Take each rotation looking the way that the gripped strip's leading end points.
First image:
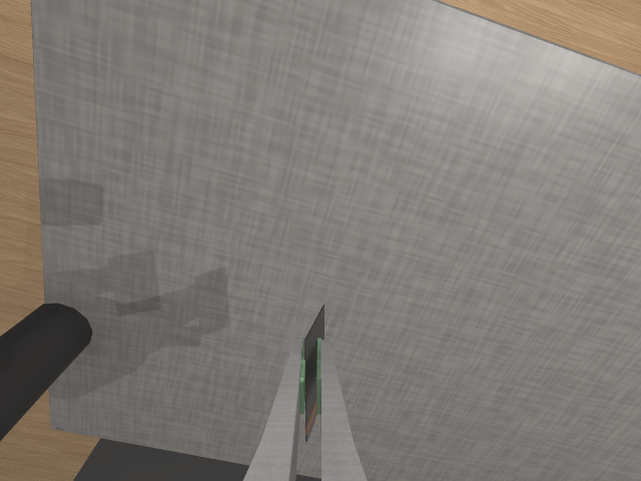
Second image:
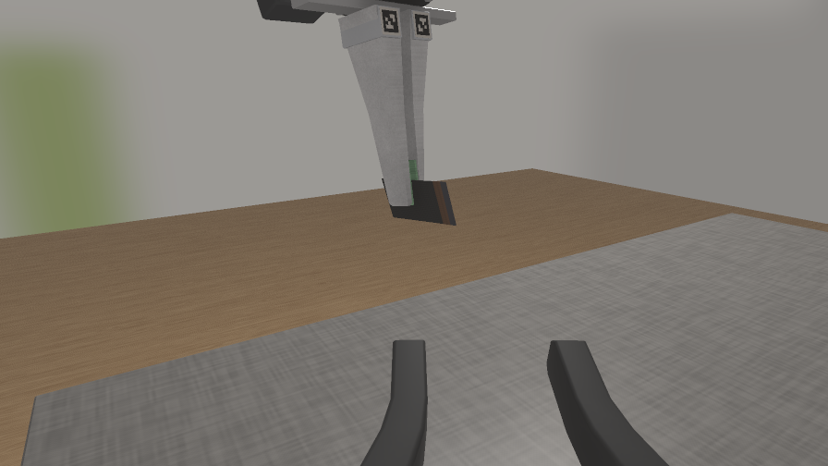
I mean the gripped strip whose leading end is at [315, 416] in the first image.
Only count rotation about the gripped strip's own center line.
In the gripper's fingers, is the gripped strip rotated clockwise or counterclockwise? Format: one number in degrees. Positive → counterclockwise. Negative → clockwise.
-16
